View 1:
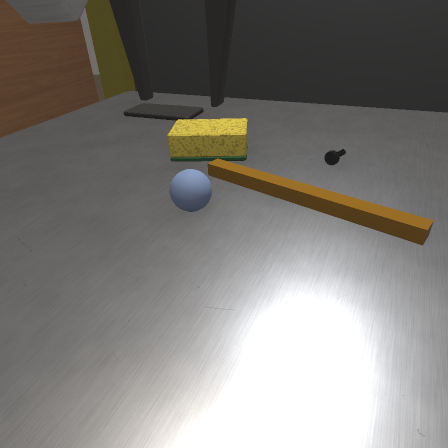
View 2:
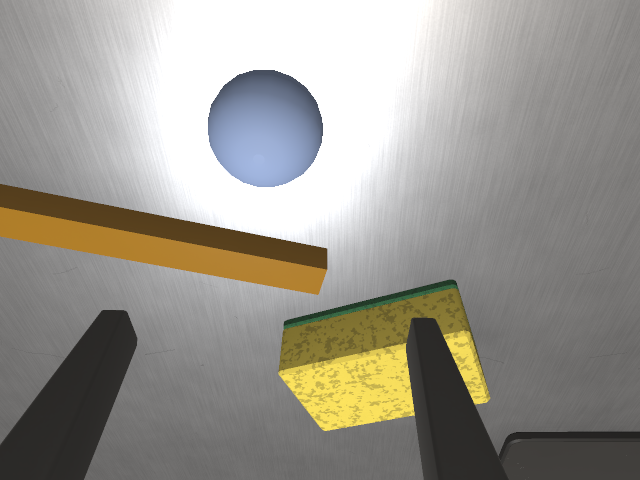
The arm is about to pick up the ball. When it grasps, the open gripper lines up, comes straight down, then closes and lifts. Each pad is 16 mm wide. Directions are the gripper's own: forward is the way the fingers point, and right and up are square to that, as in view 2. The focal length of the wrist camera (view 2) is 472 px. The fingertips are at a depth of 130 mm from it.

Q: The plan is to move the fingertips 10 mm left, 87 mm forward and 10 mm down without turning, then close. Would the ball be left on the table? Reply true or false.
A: true
